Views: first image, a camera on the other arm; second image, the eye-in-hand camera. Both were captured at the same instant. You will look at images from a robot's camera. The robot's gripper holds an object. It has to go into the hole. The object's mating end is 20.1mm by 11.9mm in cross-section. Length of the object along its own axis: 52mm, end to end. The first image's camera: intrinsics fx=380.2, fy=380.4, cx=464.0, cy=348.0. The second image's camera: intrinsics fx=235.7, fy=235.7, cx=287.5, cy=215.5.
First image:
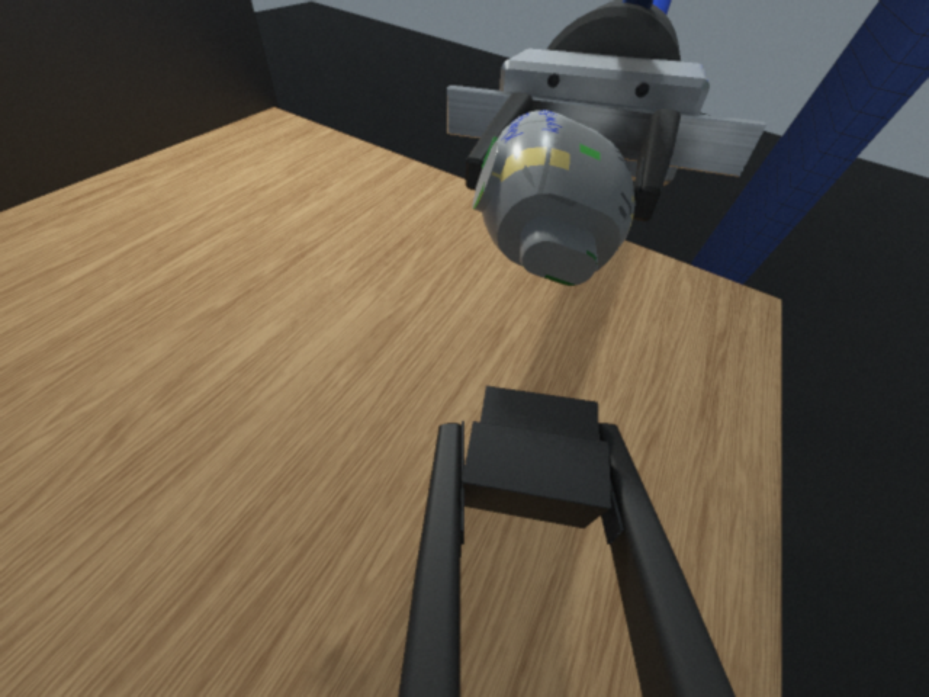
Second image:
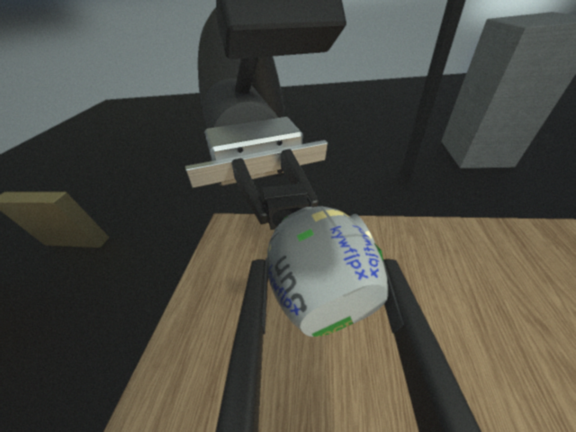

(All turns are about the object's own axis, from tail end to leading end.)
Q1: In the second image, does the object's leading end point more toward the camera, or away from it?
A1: away
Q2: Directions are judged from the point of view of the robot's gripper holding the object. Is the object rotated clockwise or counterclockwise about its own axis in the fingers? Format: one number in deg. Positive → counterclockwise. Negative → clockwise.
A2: +22
